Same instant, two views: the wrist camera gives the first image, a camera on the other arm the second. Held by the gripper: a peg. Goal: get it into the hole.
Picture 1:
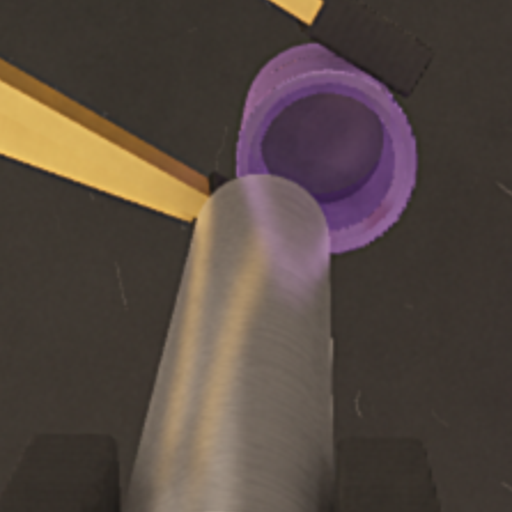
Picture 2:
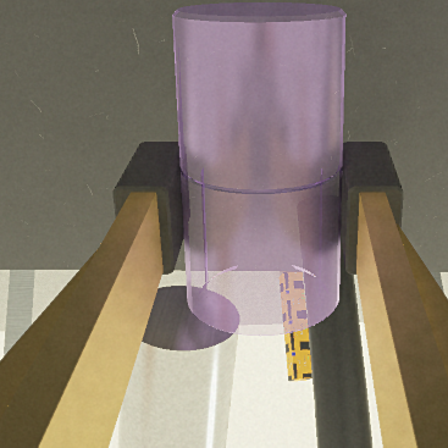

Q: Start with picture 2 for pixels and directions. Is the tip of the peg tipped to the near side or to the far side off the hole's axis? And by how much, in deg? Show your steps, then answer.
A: Tip at (182, 315)
30 mm back along its center line: (174, 422)
If it were straight, that would be at (188, 426)
The difference has a component of 4.3 px to the far side
At about 2.81 px/mm, that's 4.3 / 2.81 = 1.5 mm
Its tail end leans asin(1.5 / 30) = 3° that way, so its tip points to the near side
Answer: 3° to the near side
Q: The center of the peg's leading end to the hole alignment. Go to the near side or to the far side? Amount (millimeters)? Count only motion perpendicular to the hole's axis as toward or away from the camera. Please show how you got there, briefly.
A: Tip at (182, 315), hole at (263, 295)
Gap along the axis ≈ 3.1 mm
Pushed straight in, it lands at (181, 303)
Its miss has a component of 3.5 px to the near side
Scale that way ≈ 2.18 px/mm
Offset = 3.5 / 2.18 = 1.6 mm
Answer: 1.6 mm to the far side
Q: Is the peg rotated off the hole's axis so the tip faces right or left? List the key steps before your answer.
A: Tip at (182, 315)
30 mm back along its center line: (174, 422)
If it were straight, that would be at (188, 426)
The difference has a component of 14.6 px left
At about 4.22 px/mm, that's 14.6 / 4.22 = 3.5 mm
Its tail end leans asin(3.5 / 30) = 7° that way, so its tip points right
Answer: Right
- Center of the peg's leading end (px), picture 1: (261, 240)
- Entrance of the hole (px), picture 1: (327, 165)
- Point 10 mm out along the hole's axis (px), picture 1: (329, 174)
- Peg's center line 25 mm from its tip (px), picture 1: (256, 288)
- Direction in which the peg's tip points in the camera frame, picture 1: [0.01, -0.50, 0.87]
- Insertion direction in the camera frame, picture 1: [-0.02, -0.38, 0.92]
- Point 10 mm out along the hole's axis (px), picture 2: (264, 333)
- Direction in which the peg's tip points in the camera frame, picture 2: [0.12, -0.94, -0.33]
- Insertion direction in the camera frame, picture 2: [0.00, -0.96, -0.29]
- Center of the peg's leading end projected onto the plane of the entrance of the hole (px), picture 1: (262, 236)
